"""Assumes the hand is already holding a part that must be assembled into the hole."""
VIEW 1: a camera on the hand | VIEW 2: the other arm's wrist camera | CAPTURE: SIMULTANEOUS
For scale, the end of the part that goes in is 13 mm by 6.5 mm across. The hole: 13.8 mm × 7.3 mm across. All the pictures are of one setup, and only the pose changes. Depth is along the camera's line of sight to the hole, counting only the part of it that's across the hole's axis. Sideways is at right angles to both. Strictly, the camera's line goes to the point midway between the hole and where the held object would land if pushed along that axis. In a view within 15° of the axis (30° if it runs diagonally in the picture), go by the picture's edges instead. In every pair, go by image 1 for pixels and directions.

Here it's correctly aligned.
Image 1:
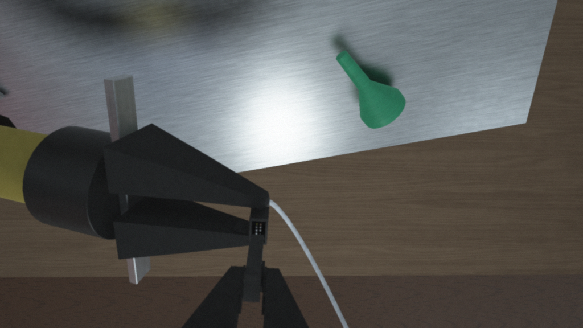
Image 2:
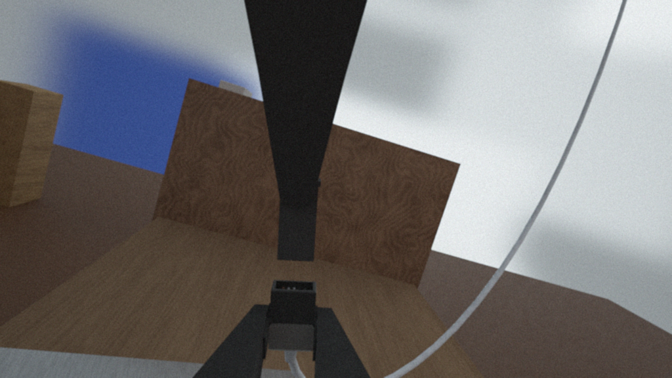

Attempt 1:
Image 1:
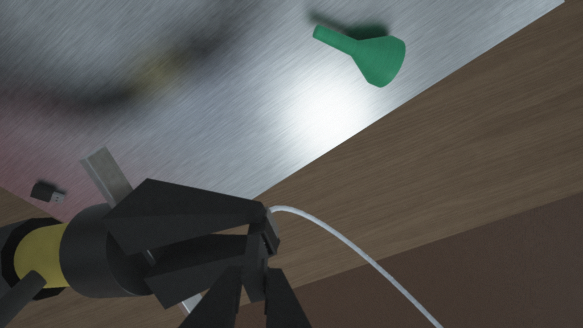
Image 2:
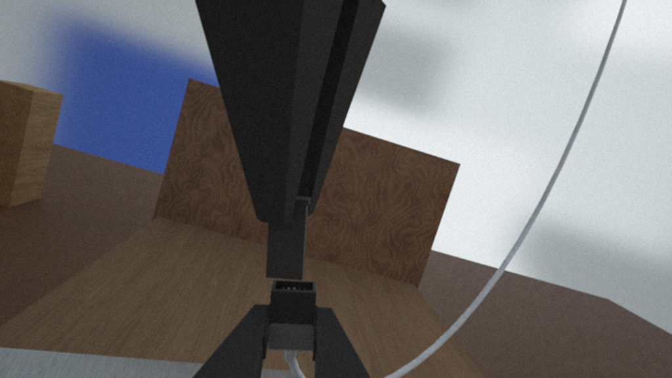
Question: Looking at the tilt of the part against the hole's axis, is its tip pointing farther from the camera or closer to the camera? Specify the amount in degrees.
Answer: Farther, 1°
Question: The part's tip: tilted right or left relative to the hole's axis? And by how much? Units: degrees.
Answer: Left, 2°
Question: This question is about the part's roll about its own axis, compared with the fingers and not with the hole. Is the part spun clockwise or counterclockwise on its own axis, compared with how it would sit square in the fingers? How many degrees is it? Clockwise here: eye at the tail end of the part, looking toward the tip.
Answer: Counterclockwise, 21°
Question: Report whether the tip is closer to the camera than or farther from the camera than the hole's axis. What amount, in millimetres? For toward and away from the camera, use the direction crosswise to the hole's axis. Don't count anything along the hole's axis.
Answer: Closer, 2.9 mm
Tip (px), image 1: [258, 245]
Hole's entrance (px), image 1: [262, 245]
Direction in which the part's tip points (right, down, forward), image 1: [-0.01, -0.41, 0.91]
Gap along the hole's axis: 3.6 mm

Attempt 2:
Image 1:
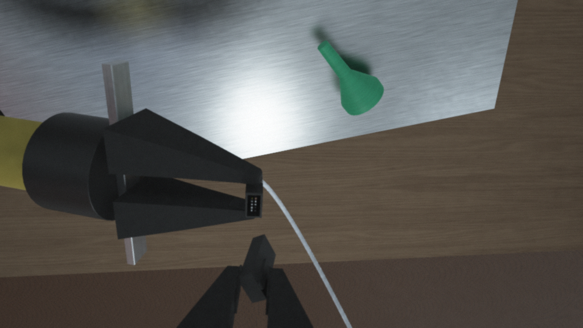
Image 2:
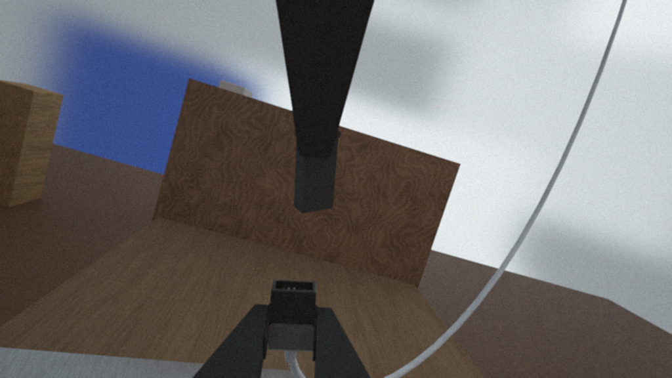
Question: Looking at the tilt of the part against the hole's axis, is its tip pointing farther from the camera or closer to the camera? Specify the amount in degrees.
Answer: Farther, 1°
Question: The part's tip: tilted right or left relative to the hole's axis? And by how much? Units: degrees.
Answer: Right, 11°
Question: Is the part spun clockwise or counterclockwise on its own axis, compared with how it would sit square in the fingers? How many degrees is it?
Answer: Counterclockwise, 29°
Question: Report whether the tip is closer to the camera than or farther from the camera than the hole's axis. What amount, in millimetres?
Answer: Farther, 5.6 mm
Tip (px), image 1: [264, 245]
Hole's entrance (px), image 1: [253, 205]
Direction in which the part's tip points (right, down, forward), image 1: [0.12, -0.40, 0.91]
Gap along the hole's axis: 28.2 mm

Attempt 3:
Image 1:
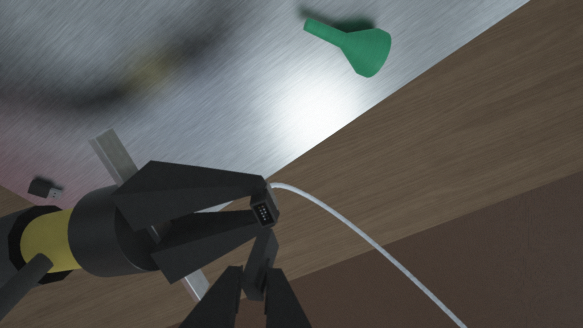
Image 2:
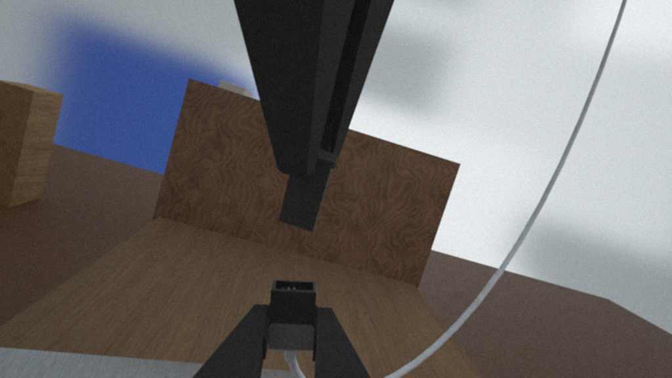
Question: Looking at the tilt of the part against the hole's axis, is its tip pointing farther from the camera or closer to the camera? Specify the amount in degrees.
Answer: Closer, 18°
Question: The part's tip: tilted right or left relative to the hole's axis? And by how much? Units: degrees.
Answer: Right, 12°
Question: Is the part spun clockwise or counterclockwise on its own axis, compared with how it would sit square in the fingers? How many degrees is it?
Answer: Counterclockwise, 18°
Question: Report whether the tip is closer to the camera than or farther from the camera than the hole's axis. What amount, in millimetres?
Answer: Closer, 2.2 mm
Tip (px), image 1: [269, 236]
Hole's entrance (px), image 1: [263, 214]
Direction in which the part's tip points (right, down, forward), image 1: [0.23, -0.64, 0.73]
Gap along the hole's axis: 22.7 mm

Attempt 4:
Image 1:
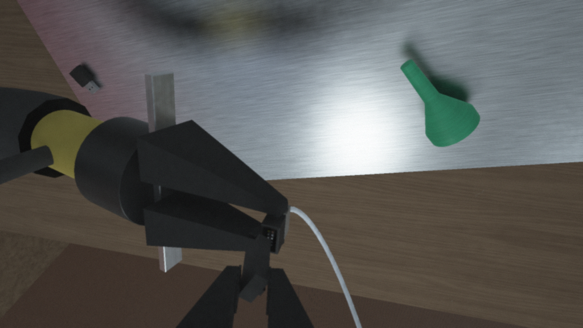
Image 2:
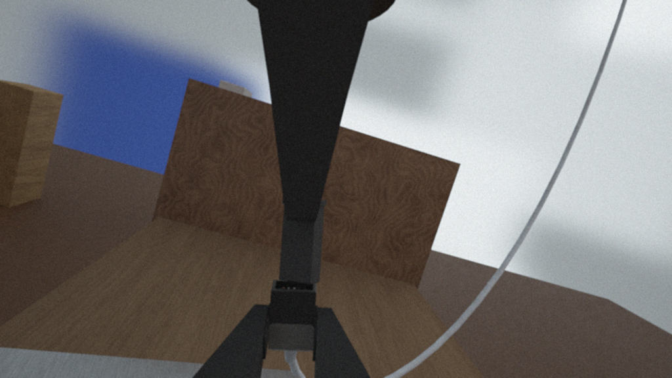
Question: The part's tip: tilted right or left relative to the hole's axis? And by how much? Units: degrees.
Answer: Left, 14°
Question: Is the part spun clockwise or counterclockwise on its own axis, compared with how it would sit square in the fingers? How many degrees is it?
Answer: Clockwise, 30°
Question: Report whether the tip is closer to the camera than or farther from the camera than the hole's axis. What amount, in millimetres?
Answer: Farther, 3.2 mm
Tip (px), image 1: [258, 245]
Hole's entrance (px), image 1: [269, 239]
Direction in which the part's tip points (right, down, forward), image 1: [-0.01, -0.41, 0.91]
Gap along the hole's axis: 3.7 mm

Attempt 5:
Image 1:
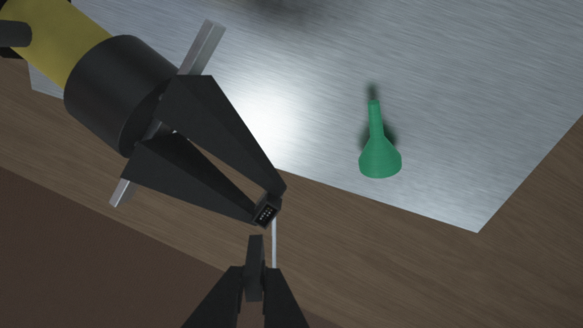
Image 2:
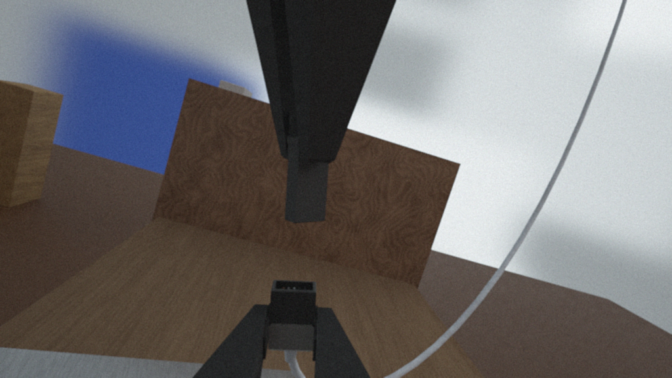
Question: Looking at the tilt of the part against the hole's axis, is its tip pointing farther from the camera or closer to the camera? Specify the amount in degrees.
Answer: Closer, 2°
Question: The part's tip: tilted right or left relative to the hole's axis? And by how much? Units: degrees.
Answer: Left, 4°
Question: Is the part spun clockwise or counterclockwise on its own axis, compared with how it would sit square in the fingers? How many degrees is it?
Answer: Counterclockwise, 8°
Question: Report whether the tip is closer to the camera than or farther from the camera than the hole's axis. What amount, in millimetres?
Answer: Farther, 2.3 mm
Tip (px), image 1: [257, 245]
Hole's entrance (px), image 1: [265, 215]
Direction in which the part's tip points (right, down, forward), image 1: [-0.01, -0.41, 0.91]
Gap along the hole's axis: 24.7 mm
